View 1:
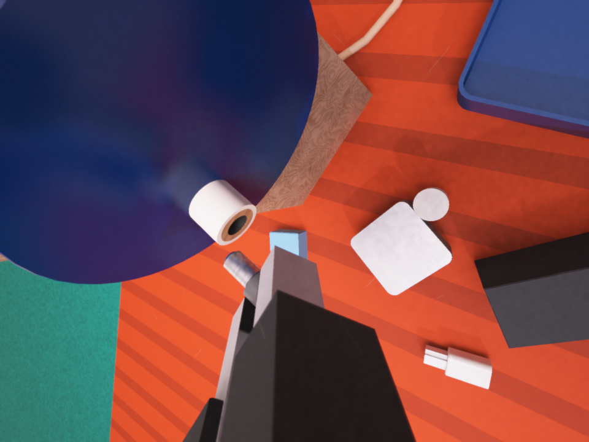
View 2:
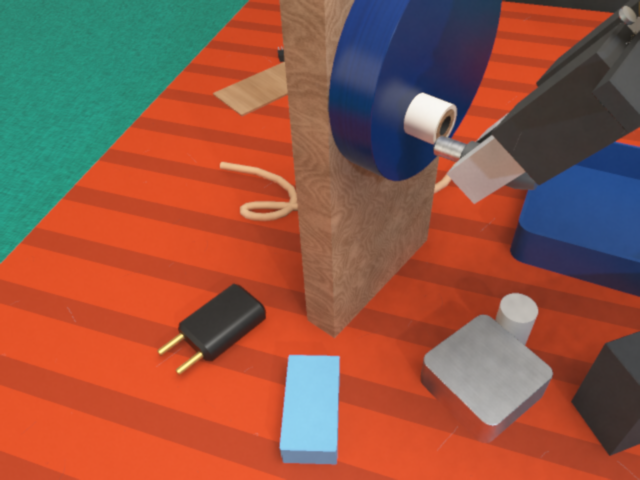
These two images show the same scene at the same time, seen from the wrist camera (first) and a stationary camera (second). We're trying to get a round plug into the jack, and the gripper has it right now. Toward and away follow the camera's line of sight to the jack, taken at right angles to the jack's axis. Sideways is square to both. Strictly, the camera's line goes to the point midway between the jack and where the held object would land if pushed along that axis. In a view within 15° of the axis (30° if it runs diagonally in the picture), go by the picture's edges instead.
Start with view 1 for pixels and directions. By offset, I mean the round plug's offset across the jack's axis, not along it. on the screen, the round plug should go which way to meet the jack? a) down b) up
b
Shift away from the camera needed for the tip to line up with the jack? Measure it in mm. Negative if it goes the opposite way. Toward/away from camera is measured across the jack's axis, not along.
-7.9
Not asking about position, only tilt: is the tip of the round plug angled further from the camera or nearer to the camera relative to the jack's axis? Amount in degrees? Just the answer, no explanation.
3 degrees further
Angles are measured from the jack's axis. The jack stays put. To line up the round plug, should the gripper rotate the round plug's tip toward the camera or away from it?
Rotate the tip 3° toward the camera.
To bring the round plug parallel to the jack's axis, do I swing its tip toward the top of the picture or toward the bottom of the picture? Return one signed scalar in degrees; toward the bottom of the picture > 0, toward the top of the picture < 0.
-1
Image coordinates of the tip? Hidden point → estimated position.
(230, 257)
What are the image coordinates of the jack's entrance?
(237, 225)
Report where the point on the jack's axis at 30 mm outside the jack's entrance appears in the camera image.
(299, 282)
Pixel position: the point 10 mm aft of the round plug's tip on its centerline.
(248, 274)
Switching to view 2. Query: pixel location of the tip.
(436, 144)
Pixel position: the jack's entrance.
(445, 125)
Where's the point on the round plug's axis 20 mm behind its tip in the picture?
(480, 160)
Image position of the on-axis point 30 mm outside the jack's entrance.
(509, 151)
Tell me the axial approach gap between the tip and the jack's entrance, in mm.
3.5
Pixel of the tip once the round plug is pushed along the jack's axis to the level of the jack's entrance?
(429, 141)
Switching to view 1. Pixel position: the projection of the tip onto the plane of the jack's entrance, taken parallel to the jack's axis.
(224, 251)
